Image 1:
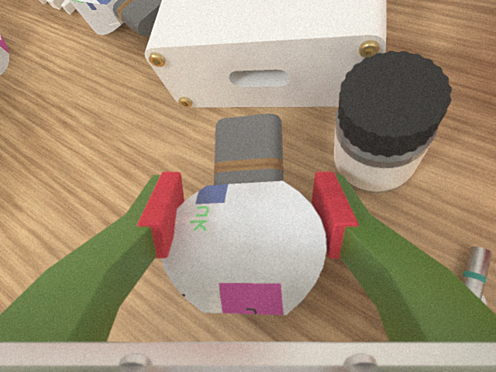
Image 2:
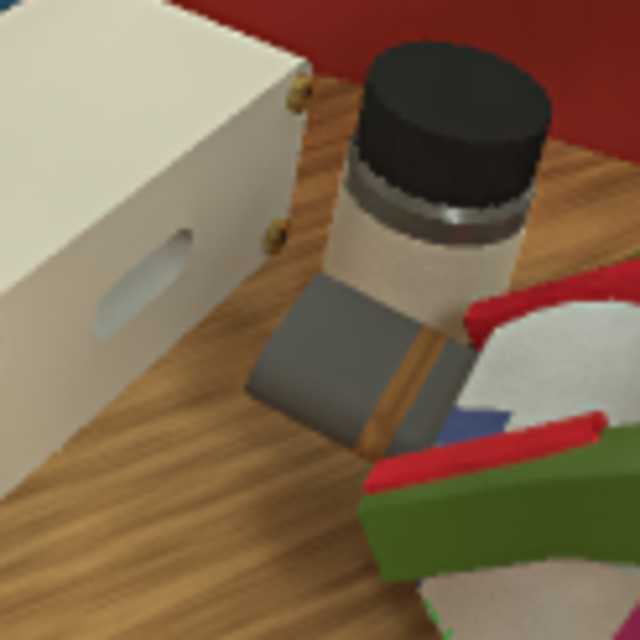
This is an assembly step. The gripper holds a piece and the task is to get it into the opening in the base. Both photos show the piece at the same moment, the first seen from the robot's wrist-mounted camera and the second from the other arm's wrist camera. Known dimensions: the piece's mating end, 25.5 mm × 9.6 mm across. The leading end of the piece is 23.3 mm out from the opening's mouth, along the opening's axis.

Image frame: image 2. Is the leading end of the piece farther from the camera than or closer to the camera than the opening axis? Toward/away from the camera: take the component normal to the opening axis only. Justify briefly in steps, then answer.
Image 2: leading end at (282, 331), opening at (143, 284)
Image 1: leading end at (248, 121), opening at (259, 78)
Let g be the gap along the axis, d the offset away from image 2's camera, and s the offset downward in image 2
s ≈ -3.1 mm
In image 2 it looks 20.3 mm out along the axis: 0.92 g + 0.39 d = 20.3
In image 1 it looks -1.3 mm across the axis (right is positive): 0.91 d - 0.42 s = -1.3
Solving: g = 23.3 mm, d = -2.9 mm
Answer: closer

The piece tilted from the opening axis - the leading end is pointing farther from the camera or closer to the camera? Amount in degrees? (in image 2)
10 degrees closer

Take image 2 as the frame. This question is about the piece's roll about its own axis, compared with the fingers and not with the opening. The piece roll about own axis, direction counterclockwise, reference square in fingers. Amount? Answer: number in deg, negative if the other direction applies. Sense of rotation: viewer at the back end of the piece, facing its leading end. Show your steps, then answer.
Across its leading end, its midline runs from (274, 353) to (291, 307)
Square in the fingers, that would run from (271, 357) to (293, 304)
So it's rolled about 13° counterclockwise
Answer: 13
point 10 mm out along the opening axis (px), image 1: (255, 98)
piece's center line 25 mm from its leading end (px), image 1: (248, 185)
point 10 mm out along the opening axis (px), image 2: (200, 313)
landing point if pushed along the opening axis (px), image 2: (146, 261)
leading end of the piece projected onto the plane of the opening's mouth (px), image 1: (256, 71)

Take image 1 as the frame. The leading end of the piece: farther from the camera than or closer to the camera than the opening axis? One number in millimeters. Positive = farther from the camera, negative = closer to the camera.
-4.1
